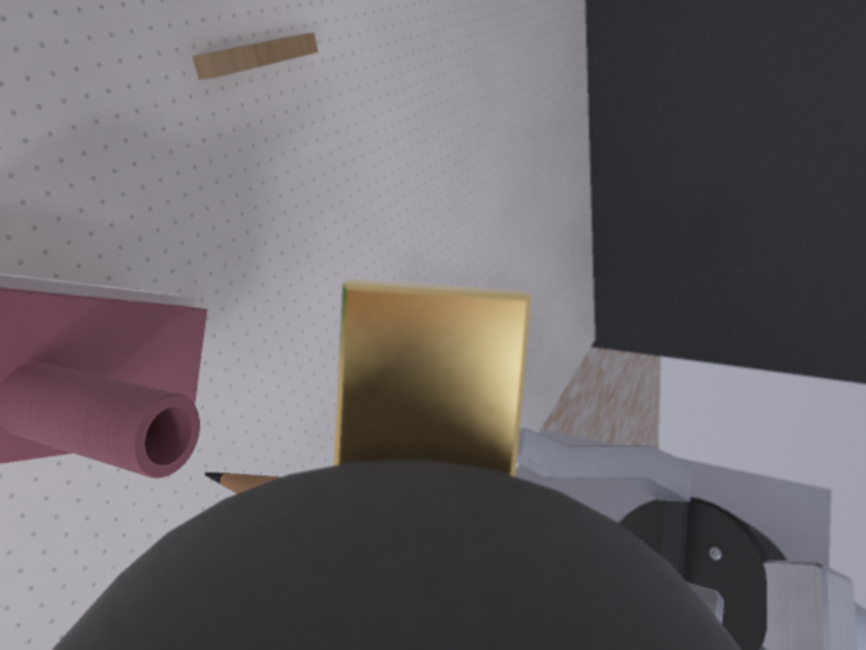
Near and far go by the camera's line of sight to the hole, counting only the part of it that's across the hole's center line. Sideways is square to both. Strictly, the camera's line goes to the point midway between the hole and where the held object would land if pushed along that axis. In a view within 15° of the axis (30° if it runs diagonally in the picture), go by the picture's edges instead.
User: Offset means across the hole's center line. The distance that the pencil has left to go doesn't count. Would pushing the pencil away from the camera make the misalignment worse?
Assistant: Yes
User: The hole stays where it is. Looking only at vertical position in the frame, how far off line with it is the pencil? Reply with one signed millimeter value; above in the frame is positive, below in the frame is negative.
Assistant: -5 mm
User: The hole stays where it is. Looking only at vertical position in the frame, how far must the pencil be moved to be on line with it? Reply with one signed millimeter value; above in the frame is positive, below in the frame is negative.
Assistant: +5 mm
